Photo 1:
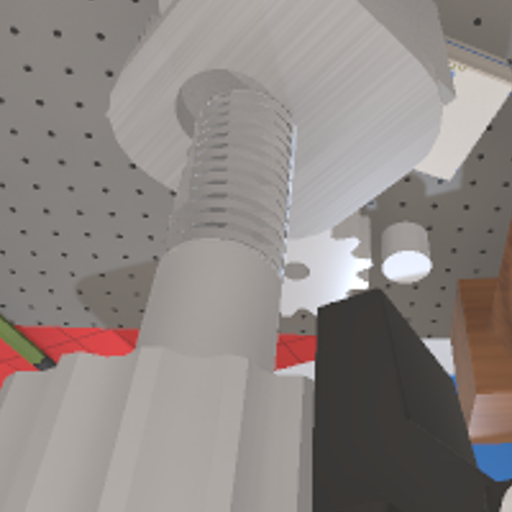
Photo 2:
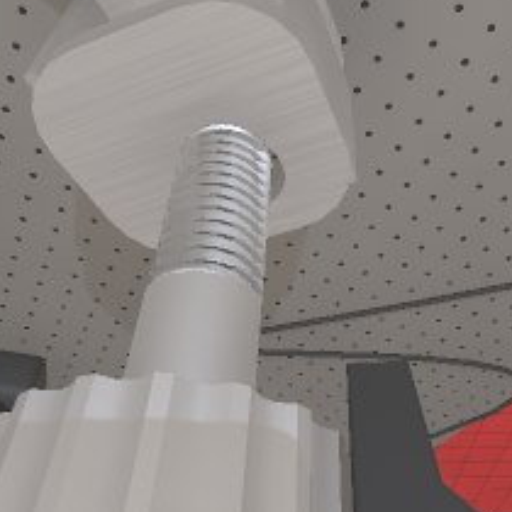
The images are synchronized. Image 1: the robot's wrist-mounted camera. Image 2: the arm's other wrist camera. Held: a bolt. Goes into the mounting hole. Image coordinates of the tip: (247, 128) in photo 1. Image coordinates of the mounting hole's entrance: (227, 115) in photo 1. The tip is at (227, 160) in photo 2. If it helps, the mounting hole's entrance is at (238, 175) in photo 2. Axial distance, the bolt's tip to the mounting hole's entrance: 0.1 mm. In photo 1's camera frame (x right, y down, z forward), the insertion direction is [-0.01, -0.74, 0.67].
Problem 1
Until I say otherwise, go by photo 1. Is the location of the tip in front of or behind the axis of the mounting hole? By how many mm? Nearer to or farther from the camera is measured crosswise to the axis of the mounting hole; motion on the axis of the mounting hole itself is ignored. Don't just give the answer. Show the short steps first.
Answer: Photo 1: tip at (247, 128), mounting hole at (227, 115)
Photo 2: tip at (227, 160), mounting hole at (238, 175)
Let g be the gap along the axis, d the offset away from photo 1's camera, and s the offset to the right in photo 1
s ≈ 4.3 mm
In photo 1 it looks 1.5 mm out along the axis: 0.59 g + 0.81 d - 0.02 s = 1.5
In photo 2 it looks -2.8 mm out along the axis: 0.63 g - 0.68 d - 0.38 s = -2.8
Solving: g = 0.1 mm, d = 1.9 mm
Answer: Behind, 1.9 mm
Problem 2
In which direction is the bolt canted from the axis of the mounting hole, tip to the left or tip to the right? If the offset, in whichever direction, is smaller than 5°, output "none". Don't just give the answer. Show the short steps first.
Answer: Tip at (247, 128)
50 mm back along its center line: (211, 332)
If it were straight, that would be at (211, 332)
The difference has a component of 0.0 px to the right
At about 6.97 px/mm, that's 0.0 / 6.97 = 0.0 mm
Its tail end leans asin(0.0 / 50) = 0° that way
Answer: none
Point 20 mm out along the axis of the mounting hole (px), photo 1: (213, 181)
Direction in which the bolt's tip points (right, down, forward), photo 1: [-0.01, -0.74, 0.67]
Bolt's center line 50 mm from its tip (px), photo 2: (195, 354)
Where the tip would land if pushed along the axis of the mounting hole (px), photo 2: (227, 159)
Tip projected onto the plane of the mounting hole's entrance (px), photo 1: (247, 127)
